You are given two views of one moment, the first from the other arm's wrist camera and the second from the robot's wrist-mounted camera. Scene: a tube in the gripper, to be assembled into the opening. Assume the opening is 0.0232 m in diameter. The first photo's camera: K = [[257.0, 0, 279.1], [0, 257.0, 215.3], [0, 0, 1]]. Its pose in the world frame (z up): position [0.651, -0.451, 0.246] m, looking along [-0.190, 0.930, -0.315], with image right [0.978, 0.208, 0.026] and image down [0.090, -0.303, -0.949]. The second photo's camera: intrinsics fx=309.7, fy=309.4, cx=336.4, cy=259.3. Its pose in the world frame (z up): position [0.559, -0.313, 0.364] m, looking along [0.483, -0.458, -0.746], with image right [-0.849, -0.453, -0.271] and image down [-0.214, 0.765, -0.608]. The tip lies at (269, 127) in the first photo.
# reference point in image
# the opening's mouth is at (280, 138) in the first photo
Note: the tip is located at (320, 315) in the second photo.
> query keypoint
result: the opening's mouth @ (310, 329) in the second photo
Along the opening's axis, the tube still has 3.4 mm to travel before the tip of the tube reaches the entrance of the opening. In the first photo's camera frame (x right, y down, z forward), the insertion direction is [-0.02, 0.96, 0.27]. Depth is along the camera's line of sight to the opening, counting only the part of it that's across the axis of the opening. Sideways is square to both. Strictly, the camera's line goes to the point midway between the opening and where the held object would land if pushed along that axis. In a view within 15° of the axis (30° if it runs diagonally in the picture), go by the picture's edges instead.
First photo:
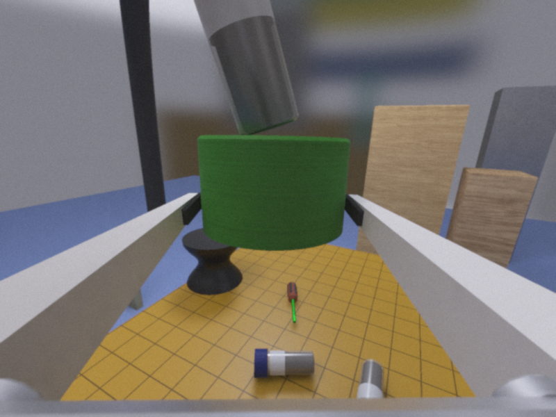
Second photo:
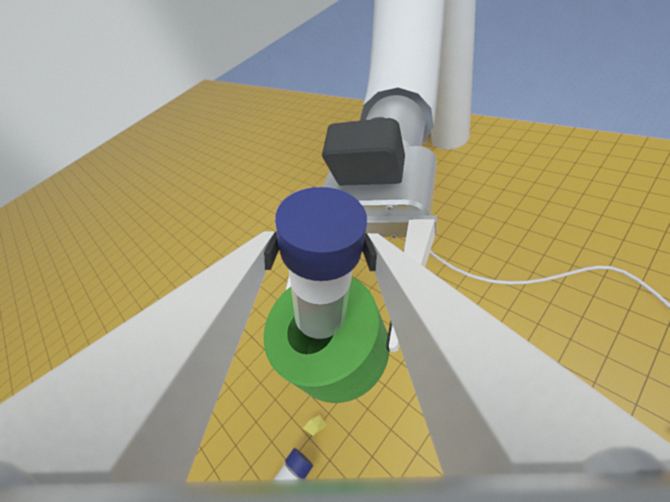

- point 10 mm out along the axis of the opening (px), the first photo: (281, 110)

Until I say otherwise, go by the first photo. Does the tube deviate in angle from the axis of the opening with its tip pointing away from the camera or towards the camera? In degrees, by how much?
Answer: away, 6 degrees

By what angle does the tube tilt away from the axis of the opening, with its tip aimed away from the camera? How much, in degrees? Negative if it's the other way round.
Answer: 6
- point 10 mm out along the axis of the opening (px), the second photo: (302, 320)
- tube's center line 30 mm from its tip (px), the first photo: (241, 34)

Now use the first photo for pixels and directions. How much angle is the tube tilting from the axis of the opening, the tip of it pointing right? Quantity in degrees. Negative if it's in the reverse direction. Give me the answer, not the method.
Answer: 18
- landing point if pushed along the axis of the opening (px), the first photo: (269, 137)
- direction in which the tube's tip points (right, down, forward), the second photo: [-0.05, 0.61, 0.79]

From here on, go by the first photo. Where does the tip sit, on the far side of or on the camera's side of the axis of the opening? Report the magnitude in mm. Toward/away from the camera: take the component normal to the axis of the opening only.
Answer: camera's side, 5.5 mm

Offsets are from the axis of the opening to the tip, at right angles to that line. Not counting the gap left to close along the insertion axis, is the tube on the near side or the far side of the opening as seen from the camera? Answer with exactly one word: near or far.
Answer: near
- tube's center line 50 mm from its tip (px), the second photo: (321, 242)
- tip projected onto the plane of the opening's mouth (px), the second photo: (322, 319)
